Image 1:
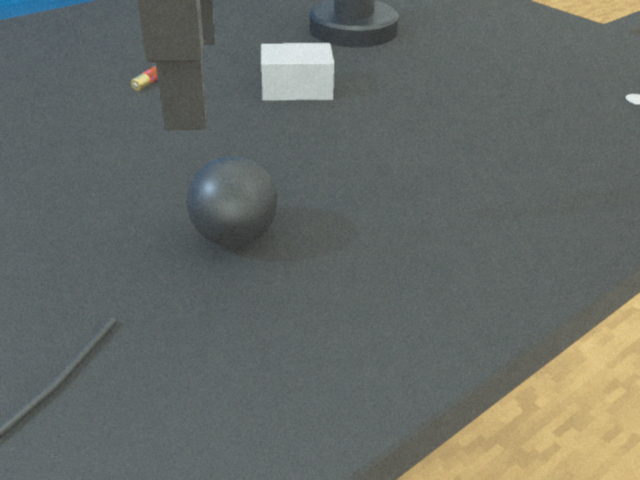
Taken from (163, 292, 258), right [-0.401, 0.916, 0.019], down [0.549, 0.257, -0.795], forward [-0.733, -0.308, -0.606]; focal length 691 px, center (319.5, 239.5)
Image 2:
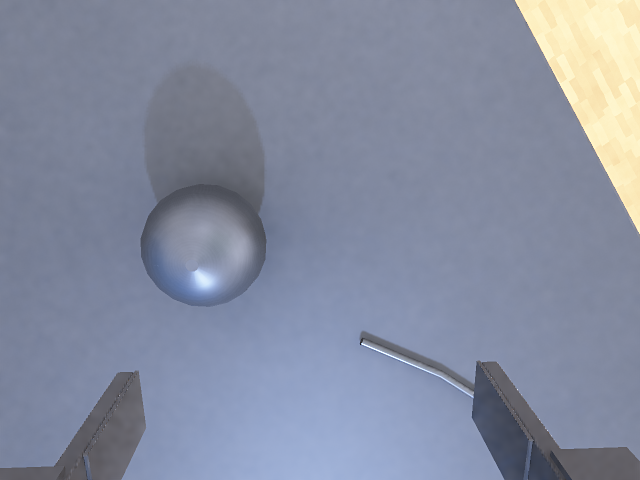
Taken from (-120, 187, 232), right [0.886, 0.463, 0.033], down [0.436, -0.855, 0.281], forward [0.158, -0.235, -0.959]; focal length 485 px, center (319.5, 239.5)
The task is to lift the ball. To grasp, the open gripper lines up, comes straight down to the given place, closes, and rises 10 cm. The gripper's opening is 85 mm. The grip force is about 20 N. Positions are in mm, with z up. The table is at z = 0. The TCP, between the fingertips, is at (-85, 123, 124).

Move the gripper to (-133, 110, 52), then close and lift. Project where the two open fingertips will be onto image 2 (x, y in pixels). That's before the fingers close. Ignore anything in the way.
(71, 266) and (292, 261)

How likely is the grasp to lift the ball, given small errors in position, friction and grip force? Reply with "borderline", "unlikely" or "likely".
unlikely
